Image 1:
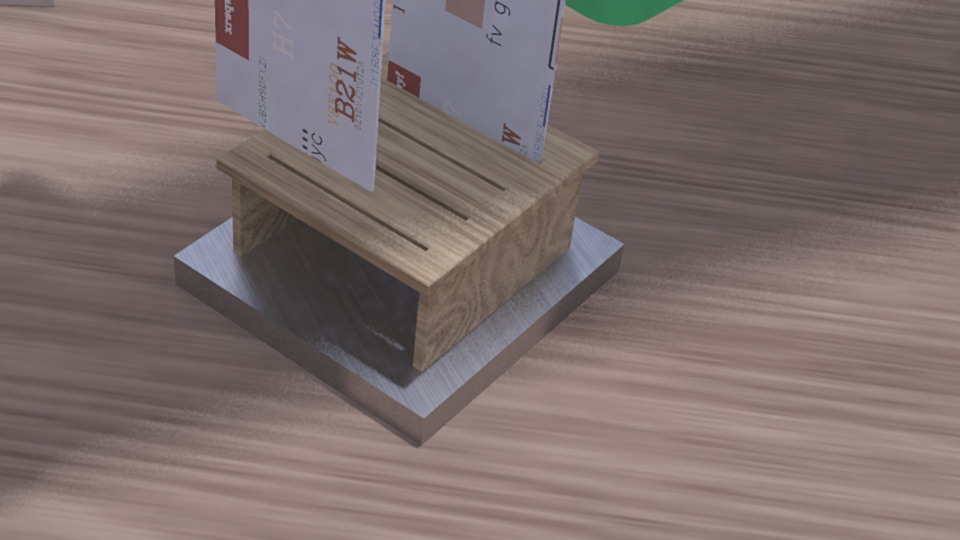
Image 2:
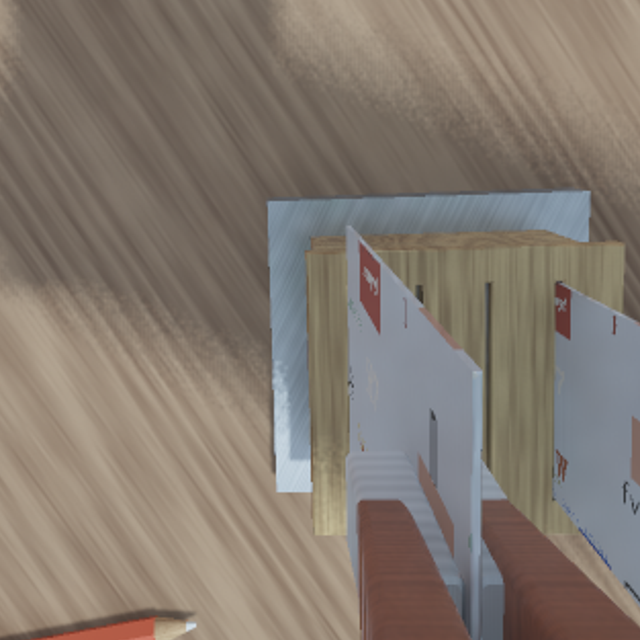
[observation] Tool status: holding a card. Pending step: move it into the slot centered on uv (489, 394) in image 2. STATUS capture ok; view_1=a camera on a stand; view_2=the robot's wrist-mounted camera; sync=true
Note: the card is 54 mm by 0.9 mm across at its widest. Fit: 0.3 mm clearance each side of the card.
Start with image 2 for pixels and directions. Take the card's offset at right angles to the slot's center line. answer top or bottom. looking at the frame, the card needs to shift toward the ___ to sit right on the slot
bottom
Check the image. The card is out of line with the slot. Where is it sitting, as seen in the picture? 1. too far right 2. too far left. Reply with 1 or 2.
2
